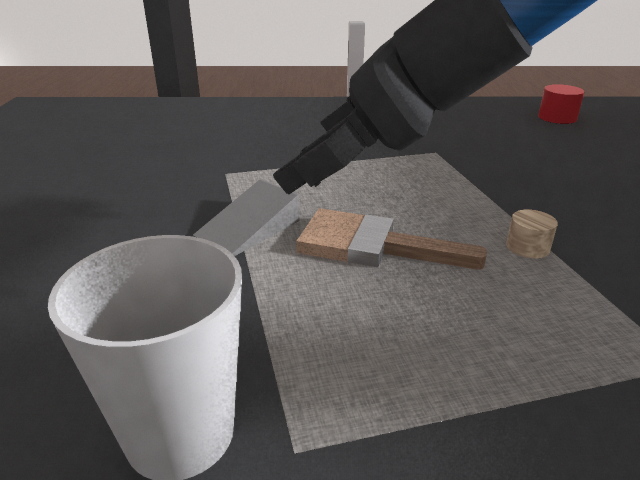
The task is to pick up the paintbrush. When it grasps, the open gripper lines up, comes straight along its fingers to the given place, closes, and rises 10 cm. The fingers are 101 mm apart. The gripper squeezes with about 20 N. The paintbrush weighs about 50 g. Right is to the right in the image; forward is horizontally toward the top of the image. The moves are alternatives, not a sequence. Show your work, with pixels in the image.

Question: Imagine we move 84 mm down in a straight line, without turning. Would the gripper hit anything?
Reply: Path of the gripper's tip: [307, 153] to [308, 248]
Height above the table: 95 mm to 11 mm
After 78 mm, a finger hits the paintbrush at [333, 217].
Answer: Yes

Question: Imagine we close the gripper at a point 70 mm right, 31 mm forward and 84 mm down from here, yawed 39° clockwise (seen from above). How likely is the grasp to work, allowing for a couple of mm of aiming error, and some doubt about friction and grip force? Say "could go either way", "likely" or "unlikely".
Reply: Open fingertips: [342, 247] and [430, 214]
Their height above the table: 11 mm
Way in: a finger hits the paintbrush at [345, 249].
Answer: unlikely
